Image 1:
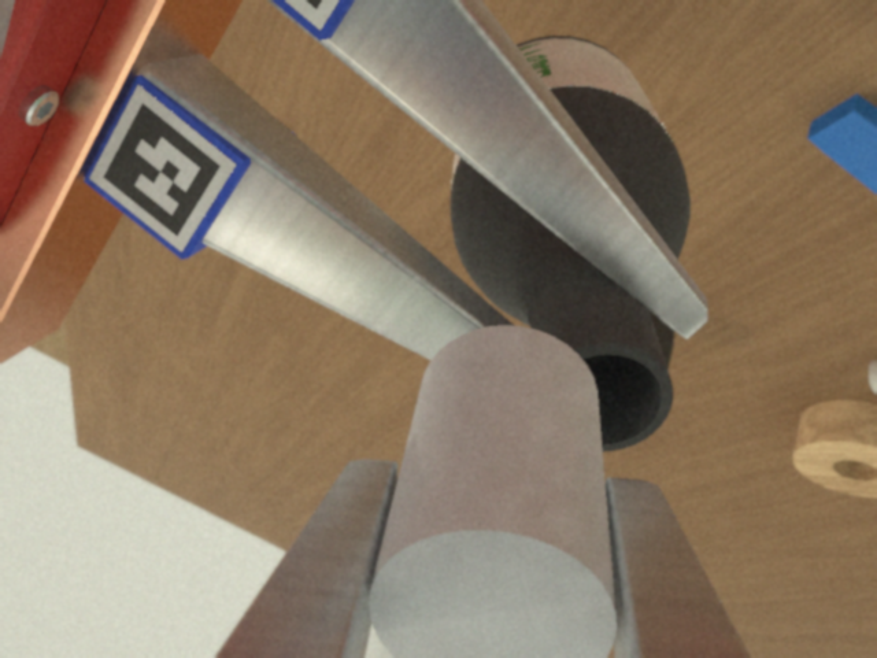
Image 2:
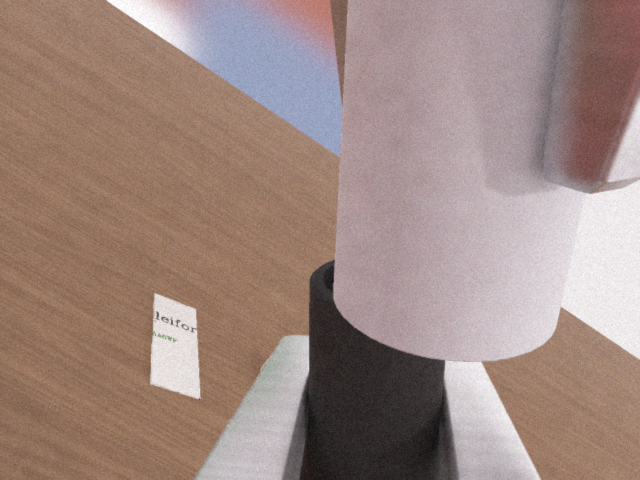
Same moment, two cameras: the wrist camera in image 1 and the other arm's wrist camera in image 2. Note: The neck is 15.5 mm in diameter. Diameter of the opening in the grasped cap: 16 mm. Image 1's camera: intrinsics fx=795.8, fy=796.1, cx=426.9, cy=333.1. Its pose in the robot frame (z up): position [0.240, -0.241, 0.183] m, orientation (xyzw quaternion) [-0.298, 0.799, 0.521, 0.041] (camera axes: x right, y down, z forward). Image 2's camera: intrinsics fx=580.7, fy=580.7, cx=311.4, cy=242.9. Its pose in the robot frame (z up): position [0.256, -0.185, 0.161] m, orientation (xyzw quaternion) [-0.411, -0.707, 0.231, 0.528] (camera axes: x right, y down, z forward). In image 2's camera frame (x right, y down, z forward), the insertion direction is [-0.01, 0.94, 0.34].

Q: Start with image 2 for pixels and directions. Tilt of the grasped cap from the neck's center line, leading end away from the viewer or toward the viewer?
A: Away
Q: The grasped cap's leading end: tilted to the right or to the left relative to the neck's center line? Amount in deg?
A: 1.9 deg left
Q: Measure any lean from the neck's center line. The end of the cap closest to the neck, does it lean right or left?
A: It leans left.
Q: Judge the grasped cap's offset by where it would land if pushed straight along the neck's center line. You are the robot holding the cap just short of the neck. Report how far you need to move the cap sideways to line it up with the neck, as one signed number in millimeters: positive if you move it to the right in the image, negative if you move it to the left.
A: -6.1 mm
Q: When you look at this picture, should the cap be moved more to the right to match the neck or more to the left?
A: left
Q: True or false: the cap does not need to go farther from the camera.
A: False
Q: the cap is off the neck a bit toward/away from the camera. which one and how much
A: toward, 9.4 mm
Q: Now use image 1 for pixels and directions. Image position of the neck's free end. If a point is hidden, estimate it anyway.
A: [604, 401]
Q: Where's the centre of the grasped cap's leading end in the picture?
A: [507, 400]
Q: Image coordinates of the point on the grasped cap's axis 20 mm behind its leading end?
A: [497, 528]
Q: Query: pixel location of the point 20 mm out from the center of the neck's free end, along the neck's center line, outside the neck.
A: [629, 528]
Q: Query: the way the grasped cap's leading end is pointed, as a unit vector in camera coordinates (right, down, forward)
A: [0.13, -0.51, 0.85]
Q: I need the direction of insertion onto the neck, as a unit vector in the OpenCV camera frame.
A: [0.07, -0.52, 0.85]
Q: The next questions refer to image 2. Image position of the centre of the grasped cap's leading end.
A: [440, 301]
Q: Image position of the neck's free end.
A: [380, 278]
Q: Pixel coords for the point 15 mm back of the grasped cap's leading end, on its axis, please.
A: [462, 138]
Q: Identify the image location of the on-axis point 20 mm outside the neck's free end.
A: [389, 90]
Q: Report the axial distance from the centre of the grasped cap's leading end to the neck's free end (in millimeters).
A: 2.3
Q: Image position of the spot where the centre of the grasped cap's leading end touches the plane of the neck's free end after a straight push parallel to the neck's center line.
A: [438, 323]
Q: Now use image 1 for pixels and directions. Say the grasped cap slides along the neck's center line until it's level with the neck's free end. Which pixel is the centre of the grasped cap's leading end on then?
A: [507, 388]
